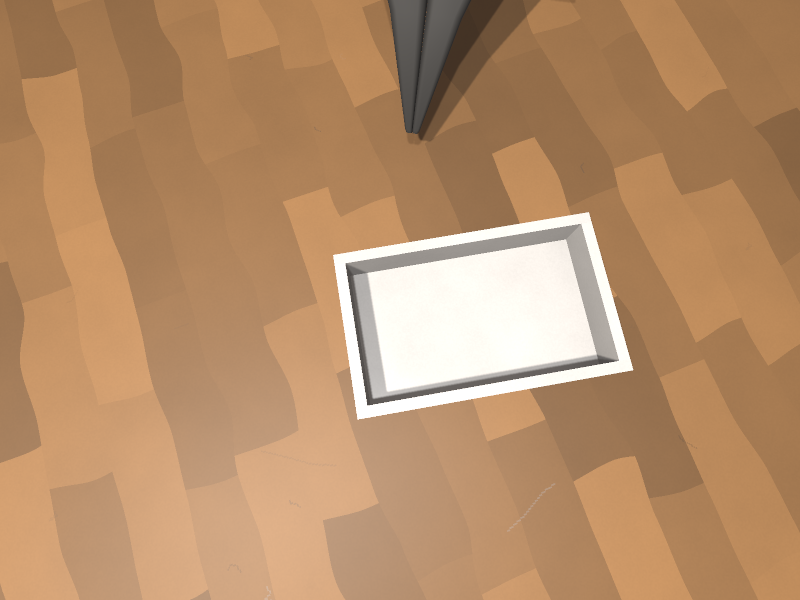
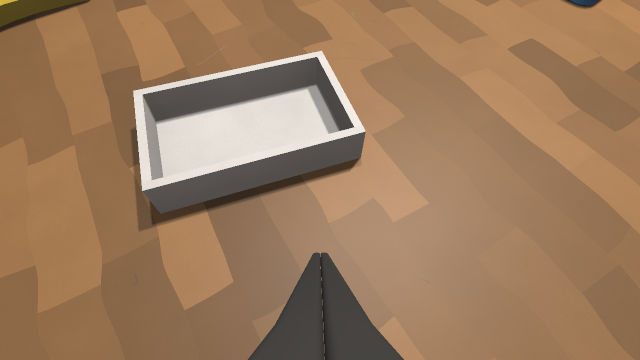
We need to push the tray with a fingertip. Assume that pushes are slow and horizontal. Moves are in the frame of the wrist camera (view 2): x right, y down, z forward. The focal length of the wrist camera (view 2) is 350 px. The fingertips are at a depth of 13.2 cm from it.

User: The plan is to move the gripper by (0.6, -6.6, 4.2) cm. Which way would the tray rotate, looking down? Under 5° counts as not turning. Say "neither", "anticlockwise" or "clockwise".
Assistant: anticlockwise

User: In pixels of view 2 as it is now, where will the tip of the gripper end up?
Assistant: (331, 107)

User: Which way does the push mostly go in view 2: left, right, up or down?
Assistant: up

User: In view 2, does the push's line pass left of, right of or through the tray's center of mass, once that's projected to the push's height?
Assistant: Right of it

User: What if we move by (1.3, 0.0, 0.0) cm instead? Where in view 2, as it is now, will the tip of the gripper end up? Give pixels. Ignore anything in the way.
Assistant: (354, 258)

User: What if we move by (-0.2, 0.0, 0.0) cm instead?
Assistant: (315, 258)

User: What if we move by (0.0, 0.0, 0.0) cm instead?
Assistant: (320, 258)
